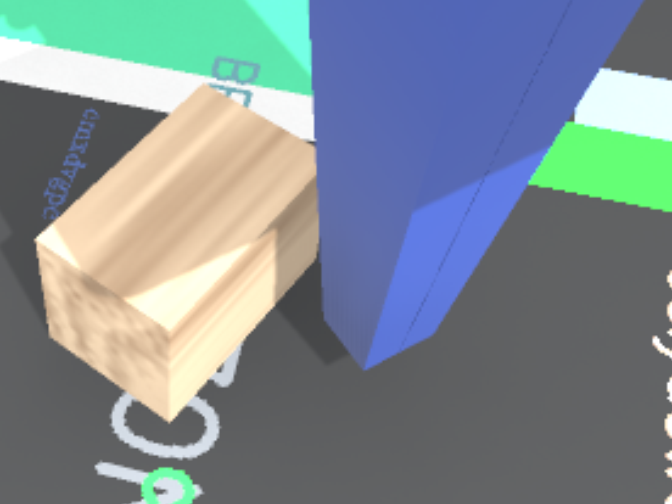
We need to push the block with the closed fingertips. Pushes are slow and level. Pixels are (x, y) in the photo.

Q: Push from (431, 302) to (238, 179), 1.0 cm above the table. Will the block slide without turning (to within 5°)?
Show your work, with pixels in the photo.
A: In the photo, it goes mostly left.
The center of mass is at (186, 249). Projected to the push's height, it's at (186, 260).
The push's line passes above the center of mass.
Pushing left, above the center of mass, turns it counterclockwise.
Answer: No
